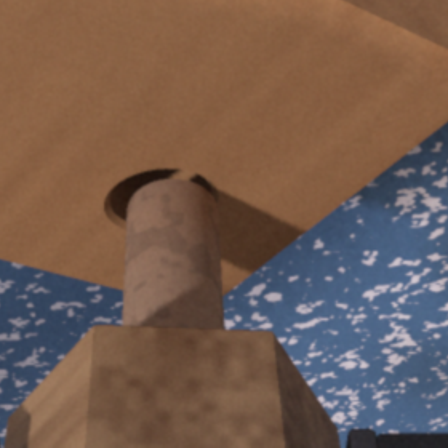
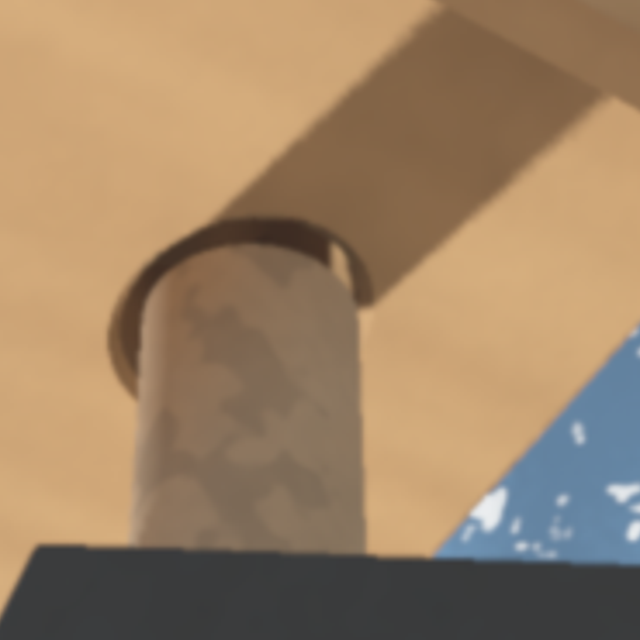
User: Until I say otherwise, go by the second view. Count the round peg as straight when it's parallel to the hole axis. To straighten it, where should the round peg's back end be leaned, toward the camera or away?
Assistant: It should be leaned toward the camera.

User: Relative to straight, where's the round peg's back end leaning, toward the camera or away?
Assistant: It's leaning away from the camera.

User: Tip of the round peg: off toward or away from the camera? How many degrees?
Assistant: Toward, 2°

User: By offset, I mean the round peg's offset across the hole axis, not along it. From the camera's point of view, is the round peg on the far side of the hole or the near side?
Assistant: The near side

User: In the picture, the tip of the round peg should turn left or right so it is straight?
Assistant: left

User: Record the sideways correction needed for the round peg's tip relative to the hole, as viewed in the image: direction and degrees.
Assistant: Left, 13°
